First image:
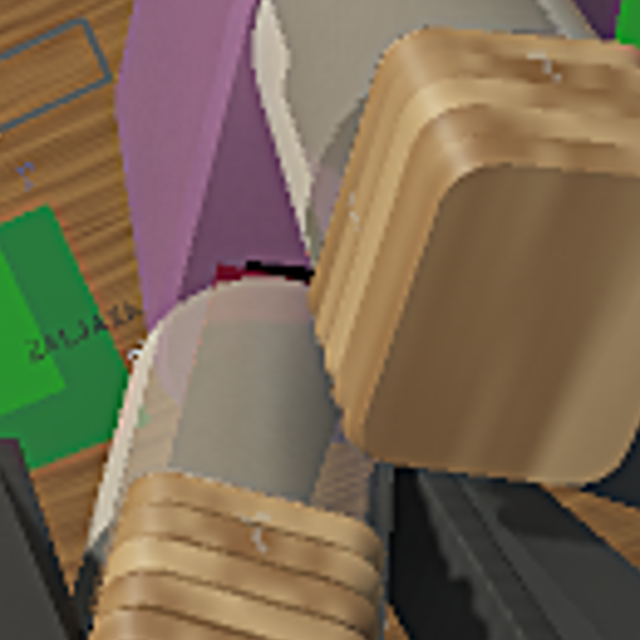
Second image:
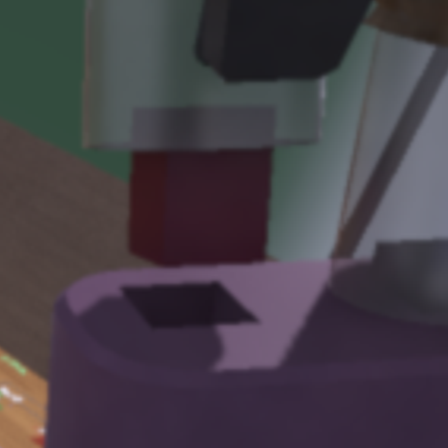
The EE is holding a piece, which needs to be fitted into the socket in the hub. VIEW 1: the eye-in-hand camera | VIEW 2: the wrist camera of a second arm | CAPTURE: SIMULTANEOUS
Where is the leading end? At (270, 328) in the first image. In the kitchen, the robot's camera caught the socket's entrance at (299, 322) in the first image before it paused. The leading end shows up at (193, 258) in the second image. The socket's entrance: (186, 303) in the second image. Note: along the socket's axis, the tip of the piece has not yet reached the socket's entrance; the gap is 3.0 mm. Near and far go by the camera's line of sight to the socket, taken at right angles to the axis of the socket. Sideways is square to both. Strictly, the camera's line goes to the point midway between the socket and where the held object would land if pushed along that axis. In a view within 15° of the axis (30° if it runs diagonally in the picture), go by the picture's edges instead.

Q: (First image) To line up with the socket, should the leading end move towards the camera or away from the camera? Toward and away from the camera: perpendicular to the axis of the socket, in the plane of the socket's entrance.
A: away

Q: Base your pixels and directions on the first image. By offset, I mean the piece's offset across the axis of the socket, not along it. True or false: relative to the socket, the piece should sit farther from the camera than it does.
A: True

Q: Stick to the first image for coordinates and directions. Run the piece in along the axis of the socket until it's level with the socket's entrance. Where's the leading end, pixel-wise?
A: (264, 304)

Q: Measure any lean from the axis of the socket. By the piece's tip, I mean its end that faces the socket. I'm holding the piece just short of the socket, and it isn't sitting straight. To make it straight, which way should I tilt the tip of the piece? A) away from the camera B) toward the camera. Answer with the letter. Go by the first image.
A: B

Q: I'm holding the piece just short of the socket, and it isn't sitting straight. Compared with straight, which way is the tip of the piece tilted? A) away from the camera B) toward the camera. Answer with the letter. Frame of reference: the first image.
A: A

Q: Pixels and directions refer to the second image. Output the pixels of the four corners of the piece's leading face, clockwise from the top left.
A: (130, 254), (220, 250), (262, 263), (164, 268)

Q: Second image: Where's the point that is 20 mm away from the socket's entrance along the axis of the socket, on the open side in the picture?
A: (219, 59)

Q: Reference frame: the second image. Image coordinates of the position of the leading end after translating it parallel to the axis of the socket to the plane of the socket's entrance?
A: (189, 291)

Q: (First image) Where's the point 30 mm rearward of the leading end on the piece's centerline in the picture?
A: (223, 614)

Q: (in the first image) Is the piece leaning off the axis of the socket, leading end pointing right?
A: yes

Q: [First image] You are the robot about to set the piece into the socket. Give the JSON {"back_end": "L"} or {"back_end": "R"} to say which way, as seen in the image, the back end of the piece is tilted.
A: {"back_end": "L"}

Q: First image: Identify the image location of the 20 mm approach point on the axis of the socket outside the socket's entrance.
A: (349, 509)

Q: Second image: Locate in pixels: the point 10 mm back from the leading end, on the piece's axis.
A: (199, 138)

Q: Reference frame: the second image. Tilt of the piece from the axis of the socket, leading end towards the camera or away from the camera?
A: towards

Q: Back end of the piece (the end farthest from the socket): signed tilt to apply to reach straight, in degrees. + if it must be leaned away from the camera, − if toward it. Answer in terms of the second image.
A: -12°
